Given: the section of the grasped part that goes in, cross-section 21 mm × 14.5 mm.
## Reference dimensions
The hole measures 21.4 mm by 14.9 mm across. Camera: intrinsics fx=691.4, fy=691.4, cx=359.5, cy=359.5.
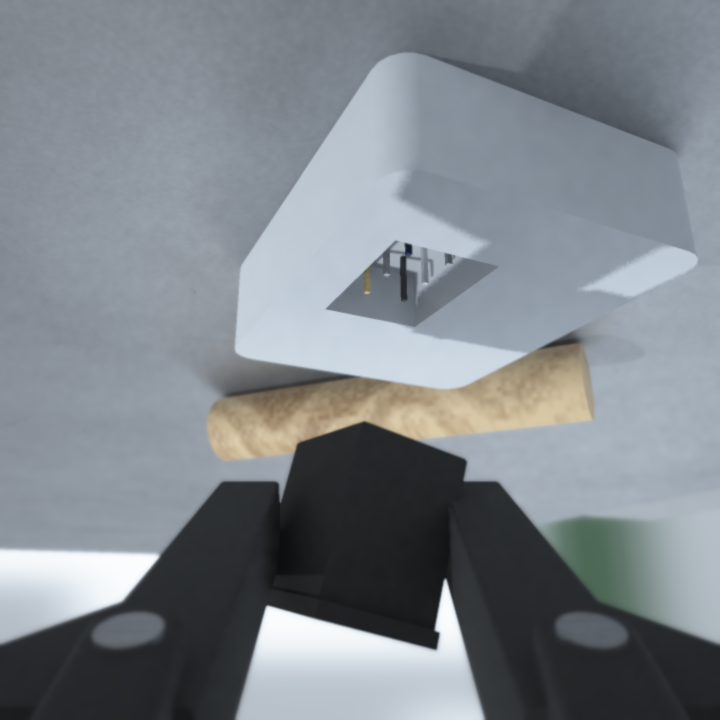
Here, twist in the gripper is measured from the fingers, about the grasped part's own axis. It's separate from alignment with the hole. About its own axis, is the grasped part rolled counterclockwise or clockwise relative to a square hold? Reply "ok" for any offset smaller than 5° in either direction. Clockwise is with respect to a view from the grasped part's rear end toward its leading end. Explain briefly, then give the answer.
Across its leading end, its midline runs from [327, 431] to [423, 466]
Square in the fingers, that would run from [322, 436] to [431, 462]
So it's rolled about 26° clockwise
So: clockwise

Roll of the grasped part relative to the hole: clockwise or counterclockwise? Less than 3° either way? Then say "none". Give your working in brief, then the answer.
Across its leading end, its midline runs from [327, 431] to [423, 466]
Matched to the hole, that would run from [326, 431] to [423, 466]
So it's rolled about 1° clockwise
So: none

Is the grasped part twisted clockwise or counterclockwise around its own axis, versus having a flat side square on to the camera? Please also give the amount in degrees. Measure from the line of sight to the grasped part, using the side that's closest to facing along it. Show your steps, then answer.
Across its leading end, its midline runs from [327, 431] to [423, 466]
Square to the camera, that would run from [322, 436] to [431, 462]
So it's rolled about 25° clockwise
So: clockwise, 25°

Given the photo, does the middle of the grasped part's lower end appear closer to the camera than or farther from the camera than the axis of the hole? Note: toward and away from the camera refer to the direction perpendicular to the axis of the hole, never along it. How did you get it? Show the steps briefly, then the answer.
Leading end at [376, 449], hole at [406, 289]
Gap along the axis ≈ 21.1 mm
Pushed straight in, it lands at [375, 302]
Its miss has a component of 12.1 px farther from the camera
Scale that way ≈ 3.18 px/mm
Offset = 12.1 / 3.18 = 3.8 mm
So: farther

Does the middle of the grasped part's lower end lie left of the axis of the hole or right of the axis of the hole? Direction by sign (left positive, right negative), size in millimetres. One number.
4.3

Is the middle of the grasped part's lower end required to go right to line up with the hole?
yes

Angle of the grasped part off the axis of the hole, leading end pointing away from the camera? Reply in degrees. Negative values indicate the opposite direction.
1

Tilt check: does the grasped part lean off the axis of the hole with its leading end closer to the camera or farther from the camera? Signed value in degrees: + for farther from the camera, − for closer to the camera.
1

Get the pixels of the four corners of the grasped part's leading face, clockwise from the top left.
[297, 441], [363, 419], [468, 458], [386, 472]

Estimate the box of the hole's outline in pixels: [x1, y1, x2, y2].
[324, 240, 499, 327]

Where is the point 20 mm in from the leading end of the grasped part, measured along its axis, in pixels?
[338, 608]

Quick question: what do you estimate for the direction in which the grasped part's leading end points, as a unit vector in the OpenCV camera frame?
[0.24, -0.91, 0.35]

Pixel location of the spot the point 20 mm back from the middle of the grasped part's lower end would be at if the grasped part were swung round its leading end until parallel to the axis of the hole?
[377, 613]
